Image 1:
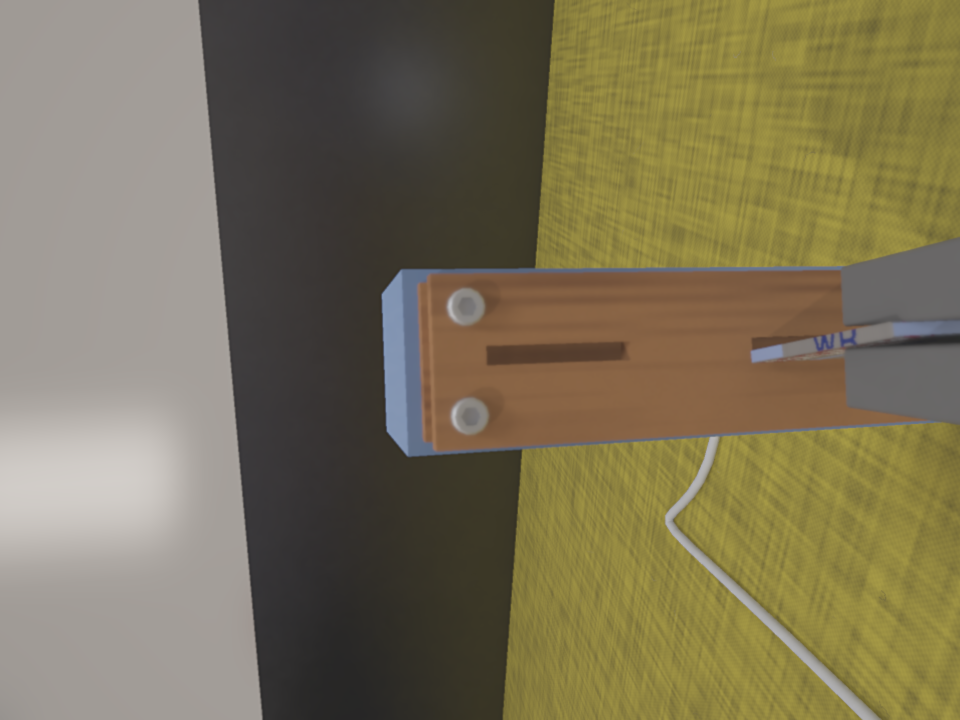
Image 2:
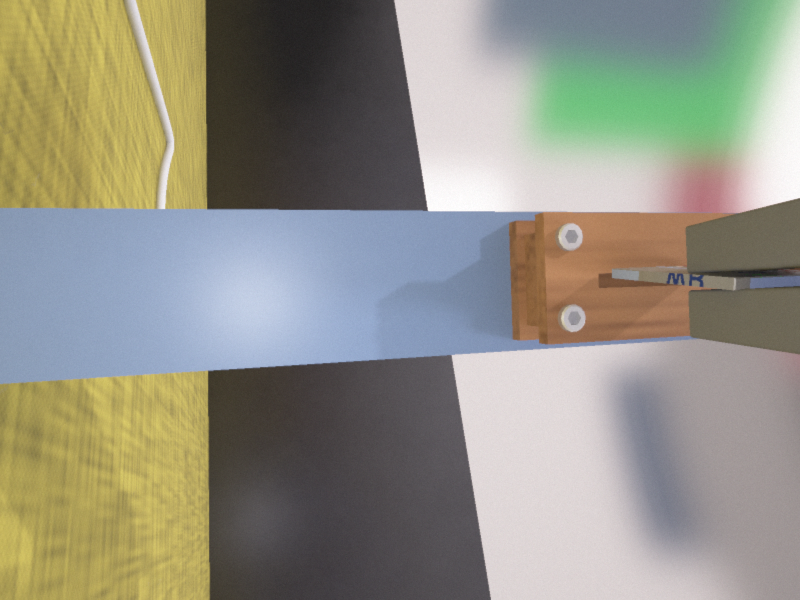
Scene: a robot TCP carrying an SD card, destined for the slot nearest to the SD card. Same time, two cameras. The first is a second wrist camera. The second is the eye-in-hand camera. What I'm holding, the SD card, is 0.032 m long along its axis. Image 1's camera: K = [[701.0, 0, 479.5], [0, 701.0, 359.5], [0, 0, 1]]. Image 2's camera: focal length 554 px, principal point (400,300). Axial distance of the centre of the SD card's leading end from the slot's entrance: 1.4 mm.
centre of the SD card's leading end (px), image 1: (811,354)
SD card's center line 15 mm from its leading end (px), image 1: (874,342)
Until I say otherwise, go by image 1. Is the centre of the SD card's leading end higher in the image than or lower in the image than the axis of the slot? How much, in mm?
lower, 1.7 mm
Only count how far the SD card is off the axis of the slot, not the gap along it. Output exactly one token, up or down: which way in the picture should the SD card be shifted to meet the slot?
up
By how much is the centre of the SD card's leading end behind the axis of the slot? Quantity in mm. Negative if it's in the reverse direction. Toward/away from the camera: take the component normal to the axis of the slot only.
-1.7
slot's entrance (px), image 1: (814,344)
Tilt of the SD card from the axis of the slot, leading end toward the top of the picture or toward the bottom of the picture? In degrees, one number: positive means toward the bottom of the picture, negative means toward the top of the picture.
6.1
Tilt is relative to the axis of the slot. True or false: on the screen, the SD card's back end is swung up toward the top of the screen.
True
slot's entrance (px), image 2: (646,279)
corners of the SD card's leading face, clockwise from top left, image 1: (750,351), (868,345), (870,356), (751,363)
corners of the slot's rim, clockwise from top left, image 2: (598,273), (692,270), (693,284), (598,288)
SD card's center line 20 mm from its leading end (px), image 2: (732,276)
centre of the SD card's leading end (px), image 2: (657,271)
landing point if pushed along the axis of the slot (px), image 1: (806,354)
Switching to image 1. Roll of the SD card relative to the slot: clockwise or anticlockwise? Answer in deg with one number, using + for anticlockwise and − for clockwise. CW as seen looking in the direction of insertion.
0.7
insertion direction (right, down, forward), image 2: [-0.26, 0.00, 0.97]
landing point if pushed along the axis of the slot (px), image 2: (653,271)
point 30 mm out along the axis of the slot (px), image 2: (765,272)
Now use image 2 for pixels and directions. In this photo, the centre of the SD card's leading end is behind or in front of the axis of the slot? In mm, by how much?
behind, 1.7 mm
